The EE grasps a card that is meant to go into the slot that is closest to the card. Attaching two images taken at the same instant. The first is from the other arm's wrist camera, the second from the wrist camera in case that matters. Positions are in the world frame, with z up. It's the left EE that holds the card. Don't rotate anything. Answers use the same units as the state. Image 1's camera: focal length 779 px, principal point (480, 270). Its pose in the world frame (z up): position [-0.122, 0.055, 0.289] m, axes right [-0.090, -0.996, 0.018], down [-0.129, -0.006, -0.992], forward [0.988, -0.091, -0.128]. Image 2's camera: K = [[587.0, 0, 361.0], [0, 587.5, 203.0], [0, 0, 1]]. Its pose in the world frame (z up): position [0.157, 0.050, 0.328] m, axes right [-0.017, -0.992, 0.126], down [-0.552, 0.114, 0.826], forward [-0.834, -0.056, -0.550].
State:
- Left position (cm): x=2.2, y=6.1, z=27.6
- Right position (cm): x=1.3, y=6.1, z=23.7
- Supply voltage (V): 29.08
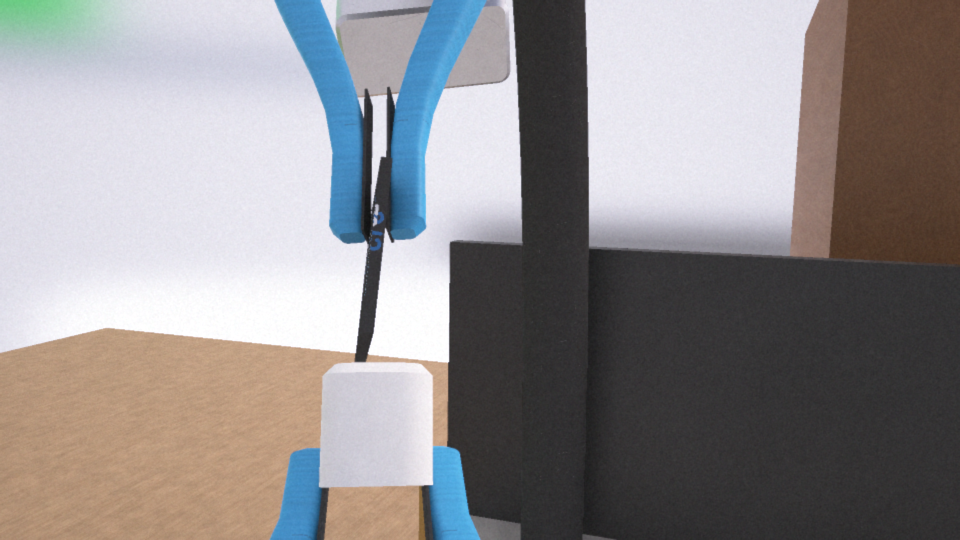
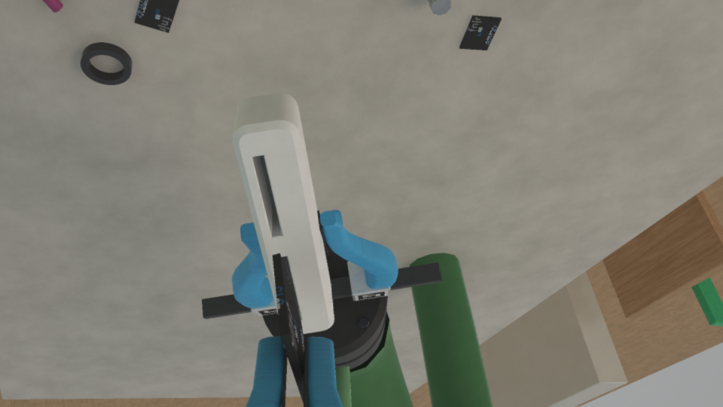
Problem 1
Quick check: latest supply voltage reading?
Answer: 29.08 V
